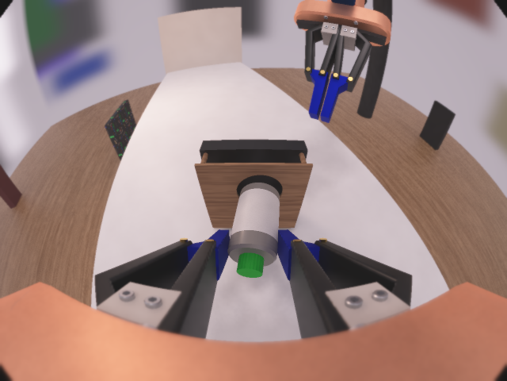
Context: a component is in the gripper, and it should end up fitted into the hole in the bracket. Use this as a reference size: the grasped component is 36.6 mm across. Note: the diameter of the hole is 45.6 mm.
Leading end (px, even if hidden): (260, 195)

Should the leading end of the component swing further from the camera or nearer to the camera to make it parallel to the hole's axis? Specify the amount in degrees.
3° nearer

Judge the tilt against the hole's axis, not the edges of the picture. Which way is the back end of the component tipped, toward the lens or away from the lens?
Toward the lens

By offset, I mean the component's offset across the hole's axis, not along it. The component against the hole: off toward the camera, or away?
toward the camera

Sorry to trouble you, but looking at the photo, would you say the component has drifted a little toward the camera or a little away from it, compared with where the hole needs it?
toward

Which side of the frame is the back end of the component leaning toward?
Left

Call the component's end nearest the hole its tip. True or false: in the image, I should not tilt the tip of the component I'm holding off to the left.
False
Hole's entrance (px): (259, 192)
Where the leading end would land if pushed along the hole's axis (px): (259, 188)
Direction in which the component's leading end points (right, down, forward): [0.12, -0.70, 0.71]
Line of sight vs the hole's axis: 48°
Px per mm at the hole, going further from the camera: 0.7
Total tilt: 7°
